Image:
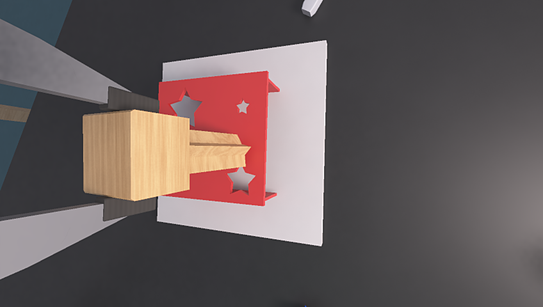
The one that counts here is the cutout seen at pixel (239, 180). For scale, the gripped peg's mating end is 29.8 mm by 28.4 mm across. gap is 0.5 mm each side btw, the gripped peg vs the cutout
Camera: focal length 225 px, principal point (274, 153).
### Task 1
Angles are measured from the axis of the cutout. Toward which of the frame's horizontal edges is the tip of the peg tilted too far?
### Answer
Toward the top edge
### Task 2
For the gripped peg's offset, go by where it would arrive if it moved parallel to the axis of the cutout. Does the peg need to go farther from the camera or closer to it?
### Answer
Farther from the camera, by 3 mm.
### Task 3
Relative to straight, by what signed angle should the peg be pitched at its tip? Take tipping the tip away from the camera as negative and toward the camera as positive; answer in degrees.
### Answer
-6.5°
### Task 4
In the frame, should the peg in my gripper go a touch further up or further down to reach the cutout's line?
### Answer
down
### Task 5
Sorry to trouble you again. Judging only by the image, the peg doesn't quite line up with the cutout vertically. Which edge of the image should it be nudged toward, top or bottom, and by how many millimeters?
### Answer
Bottom, 26 mm
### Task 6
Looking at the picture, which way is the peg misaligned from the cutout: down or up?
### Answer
Up
